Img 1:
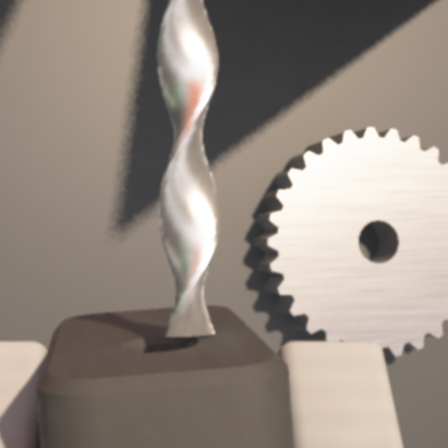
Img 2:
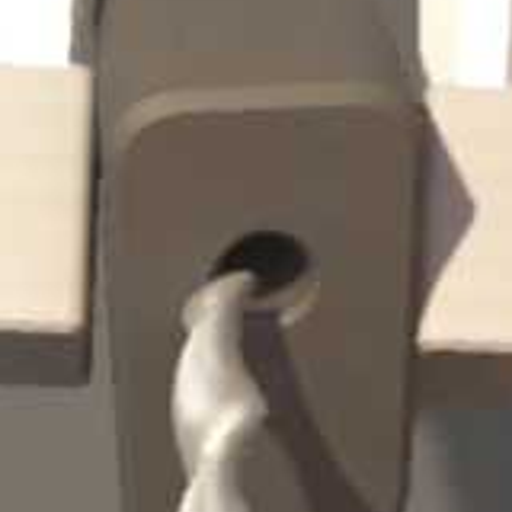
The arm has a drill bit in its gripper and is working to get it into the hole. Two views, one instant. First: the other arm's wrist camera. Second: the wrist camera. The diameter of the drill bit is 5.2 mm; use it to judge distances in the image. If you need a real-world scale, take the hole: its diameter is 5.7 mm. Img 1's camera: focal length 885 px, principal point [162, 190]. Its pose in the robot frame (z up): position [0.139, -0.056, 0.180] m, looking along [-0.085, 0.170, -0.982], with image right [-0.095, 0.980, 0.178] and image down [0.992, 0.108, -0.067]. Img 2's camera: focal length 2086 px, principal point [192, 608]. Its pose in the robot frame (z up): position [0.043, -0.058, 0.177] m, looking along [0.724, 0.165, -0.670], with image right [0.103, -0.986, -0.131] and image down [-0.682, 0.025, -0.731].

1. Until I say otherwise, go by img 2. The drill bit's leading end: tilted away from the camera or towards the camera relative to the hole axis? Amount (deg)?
4 deg towards

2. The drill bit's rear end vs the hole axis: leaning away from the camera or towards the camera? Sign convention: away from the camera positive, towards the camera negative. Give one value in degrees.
+4

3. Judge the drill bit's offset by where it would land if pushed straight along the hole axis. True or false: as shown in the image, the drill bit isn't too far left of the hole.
False

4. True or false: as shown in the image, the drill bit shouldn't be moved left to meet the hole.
True

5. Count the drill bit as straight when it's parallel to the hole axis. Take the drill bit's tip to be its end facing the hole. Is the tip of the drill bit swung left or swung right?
It's swung right.

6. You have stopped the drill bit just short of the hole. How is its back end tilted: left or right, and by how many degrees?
Left, 4°
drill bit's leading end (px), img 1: [189, 334]
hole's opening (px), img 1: [158, 344]
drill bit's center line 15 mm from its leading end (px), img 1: [188, 154]
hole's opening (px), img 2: [264, 280]
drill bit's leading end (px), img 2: [219, 298]
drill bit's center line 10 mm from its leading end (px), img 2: [220, 403]
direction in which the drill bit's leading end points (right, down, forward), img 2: [0.00, -0.68, 0.73]
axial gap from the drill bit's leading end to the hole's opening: 0.4 mm
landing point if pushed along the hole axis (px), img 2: [218, 295]
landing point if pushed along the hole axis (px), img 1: [190, 339]
